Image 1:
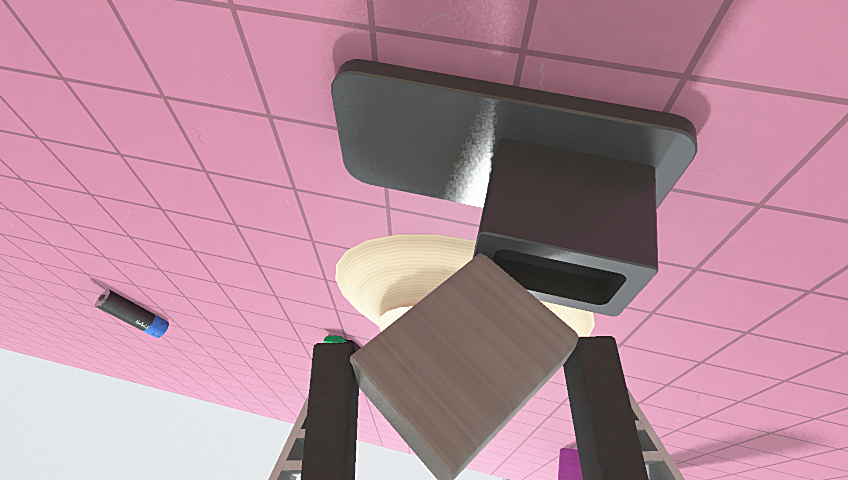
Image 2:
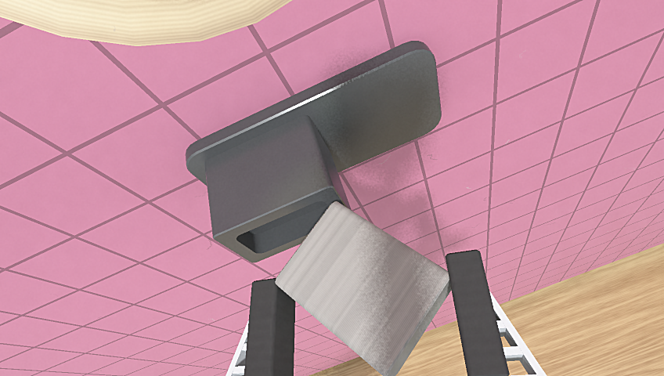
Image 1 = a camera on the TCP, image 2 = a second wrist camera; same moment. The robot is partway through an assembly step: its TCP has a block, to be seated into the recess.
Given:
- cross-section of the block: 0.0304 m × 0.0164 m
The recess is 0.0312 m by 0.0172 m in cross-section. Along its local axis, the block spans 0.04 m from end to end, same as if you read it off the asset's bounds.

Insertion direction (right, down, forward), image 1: [0.23, -0.82, 0.53]

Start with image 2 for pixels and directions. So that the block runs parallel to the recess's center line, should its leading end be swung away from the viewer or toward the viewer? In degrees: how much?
Toward, 7 deg

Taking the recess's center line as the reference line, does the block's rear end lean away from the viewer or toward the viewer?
Toward
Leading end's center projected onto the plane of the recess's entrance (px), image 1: (526, 273)
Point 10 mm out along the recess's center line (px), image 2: (294, 256)
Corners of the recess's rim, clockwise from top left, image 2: (232, 237), (322, 199), (339, 221), (258, 255)
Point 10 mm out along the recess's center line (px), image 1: (549, 314)
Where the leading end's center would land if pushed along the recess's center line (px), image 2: (306, 221)
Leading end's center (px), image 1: (521, 307)
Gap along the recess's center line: 9.6 mm

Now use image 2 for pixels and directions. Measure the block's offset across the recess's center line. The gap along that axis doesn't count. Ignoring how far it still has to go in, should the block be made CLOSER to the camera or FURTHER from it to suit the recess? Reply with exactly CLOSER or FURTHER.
FURTHER

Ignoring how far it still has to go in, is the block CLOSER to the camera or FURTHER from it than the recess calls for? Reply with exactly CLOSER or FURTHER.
CLOSER
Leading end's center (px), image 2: (313, 246)
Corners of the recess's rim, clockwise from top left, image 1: (496, 247), (630, 275), (605, 306), (486, 280)
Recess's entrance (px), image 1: (553, 278)
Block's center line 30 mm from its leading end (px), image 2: (392, 305)
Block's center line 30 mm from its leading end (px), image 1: (430, 390)
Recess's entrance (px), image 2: (288, 229)
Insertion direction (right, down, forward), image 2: [-0.27, -0.79, 0.55]

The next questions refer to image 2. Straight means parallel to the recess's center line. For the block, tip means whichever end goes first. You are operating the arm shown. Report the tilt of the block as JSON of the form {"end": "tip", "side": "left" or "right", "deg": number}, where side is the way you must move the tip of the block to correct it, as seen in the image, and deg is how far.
{"end": "tip", "side": "right", "deg": 33}
